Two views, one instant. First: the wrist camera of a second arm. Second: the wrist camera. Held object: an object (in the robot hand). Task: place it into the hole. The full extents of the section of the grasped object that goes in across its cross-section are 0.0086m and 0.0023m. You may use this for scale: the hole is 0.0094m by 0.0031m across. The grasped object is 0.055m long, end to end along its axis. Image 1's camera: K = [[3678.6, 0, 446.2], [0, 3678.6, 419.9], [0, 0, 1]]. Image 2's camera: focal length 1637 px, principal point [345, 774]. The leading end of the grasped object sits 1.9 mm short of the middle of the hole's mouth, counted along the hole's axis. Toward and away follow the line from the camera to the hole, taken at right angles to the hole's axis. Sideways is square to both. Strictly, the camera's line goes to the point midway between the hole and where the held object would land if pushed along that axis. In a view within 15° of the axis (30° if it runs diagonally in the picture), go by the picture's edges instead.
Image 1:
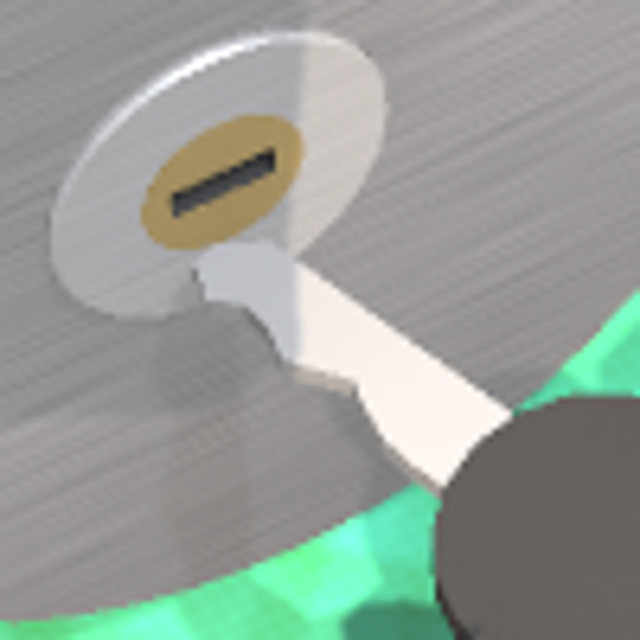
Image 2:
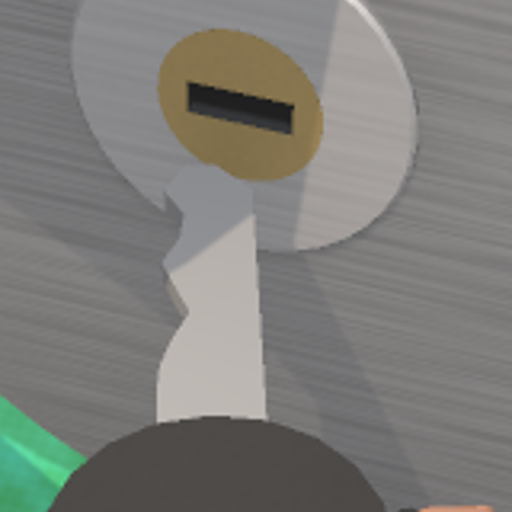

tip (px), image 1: [206, 262]
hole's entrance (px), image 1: [223, 182]
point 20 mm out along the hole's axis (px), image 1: [347, 360]
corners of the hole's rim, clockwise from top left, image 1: [169, 194], [273, 146], [275, 171], [172, 218]
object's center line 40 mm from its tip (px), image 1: [594, 542]
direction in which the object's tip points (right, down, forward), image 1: [-0.76, -0.55, 0.34]
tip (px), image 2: [201, 175]
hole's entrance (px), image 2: [240, 108]
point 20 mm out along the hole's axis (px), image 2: [164, 268]
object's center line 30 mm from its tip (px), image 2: [213, 448]
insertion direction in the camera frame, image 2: [0.26, -0.83, 0.49]
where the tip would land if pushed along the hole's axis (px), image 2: [207, 161]
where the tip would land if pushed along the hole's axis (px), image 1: [195, 246]
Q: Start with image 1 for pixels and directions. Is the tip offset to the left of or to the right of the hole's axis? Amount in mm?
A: left, 5 mm
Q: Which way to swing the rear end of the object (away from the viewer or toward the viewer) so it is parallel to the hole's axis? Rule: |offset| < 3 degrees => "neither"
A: toward
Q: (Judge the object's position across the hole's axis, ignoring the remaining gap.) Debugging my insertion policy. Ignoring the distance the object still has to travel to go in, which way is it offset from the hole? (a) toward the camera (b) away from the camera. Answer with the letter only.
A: b
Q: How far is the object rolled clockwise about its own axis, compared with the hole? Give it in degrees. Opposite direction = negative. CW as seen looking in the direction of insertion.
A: 0.0
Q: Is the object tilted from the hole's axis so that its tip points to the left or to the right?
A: left
